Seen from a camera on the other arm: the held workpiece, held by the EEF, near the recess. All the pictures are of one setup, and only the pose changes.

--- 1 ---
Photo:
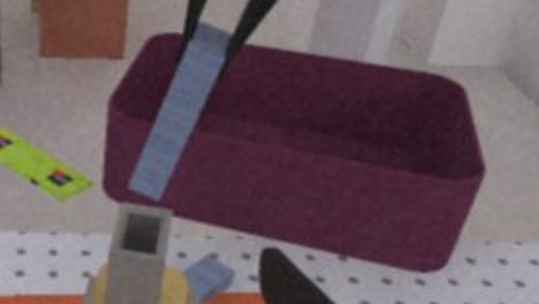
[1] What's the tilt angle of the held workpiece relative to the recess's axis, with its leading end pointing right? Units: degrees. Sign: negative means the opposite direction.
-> -14
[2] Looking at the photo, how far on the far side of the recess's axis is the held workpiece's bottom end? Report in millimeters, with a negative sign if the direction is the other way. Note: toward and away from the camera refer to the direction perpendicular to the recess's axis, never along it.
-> 5.4
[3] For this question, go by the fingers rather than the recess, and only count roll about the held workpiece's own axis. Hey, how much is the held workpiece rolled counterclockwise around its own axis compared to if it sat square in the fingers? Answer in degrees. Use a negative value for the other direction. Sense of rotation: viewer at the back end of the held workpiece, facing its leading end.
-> 0
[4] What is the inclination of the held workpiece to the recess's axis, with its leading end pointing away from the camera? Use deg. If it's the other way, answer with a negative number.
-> 1
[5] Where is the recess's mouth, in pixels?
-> x=141, y=229
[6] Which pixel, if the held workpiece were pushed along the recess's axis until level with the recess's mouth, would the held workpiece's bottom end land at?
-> x=144, y=220

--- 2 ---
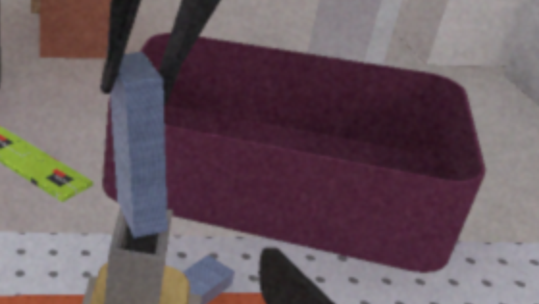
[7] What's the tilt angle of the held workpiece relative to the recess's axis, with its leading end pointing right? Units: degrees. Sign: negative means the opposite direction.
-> 8
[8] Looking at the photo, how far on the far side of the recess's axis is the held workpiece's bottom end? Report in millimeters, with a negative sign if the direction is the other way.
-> -6.2
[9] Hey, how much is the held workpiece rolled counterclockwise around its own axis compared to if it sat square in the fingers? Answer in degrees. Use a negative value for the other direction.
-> 10
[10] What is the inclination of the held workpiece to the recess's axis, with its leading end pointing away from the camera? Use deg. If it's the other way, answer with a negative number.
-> 0
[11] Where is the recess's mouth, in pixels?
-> x=141, y=229
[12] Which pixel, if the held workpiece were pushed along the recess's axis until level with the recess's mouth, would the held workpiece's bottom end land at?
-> x=139, y=240

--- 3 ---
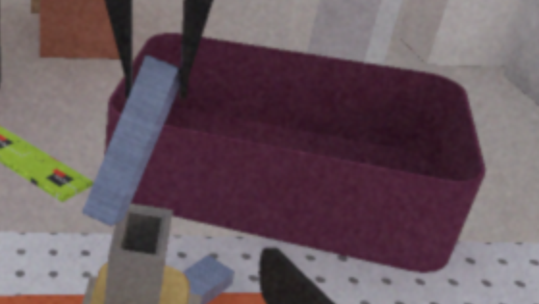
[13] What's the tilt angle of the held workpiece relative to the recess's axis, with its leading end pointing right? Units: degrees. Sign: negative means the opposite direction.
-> -17
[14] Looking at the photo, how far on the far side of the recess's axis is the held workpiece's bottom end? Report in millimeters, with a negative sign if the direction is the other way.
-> -6.3
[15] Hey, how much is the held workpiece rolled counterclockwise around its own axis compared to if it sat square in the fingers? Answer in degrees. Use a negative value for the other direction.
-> -8
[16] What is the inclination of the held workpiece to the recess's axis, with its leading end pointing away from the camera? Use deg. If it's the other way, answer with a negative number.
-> -28
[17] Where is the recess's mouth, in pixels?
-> x=141, y=229
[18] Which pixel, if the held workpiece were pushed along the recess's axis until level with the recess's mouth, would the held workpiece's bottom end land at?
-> x=101, y=237

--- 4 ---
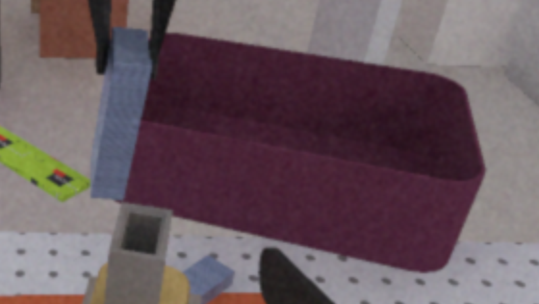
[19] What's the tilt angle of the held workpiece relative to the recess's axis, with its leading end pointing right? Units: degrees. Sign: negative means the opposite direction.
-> -5
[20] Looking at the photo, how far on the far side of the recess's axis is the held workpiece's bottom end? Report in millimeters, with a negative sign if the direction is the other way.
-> 8.0
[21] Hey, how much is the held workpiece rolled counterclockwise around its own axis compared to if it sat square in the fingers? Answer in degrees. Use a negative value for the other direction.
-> 11
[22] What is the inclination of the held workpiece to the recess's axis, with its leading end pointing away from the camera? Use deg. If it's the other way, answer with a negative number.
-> 8
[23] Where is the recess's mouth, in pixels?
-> x=141, y=229
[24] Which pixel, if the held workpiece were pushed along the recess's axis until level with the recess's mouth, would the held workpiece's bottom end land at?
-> x=103, y=212

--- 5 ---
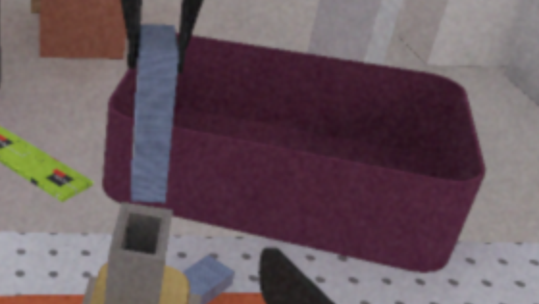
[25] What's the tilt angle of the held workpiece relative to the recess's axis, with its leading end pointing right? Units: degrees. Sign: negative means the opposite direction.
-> 2
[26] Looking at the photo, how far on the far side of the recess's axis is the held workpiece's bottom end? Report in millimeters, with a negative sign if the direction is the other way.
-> 6.8
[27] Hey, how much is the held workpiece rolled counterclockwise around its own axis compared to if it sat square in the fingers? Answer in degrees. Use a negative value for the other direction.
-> 8
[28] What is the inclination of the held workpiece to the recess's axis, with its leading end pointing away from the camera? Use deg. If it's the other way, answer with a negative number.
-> 1
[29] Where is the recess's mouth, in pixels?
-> x=141, y=229
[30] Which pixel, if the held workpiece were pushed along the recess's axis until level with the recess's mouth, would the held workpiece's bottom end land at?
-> x=144, y=218

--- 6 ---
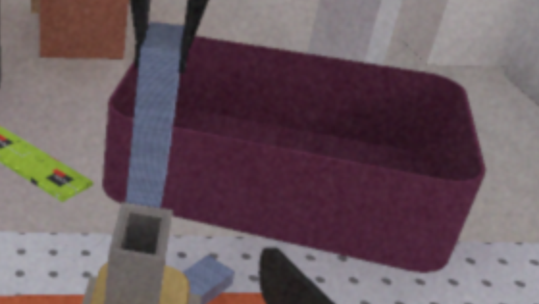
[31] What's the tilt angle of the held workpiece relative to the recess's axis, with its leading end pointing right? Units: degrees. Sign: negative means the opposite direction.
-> 0
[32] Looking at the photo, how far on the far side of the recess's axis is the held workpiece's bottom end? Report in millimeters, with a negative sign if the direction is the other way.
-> 0.0
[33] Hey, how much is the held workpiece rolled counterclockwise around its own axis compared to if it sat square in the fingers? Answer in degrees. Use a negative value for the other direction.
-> 0
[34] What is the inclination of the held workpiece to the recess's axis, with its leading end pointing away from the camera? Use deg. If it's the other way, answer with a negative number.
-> 0
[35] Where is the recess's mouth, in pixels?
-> x=141, y=229
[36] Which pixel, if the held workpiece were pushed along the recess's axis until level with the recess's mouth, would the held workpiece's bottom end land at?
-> x=141, y=229
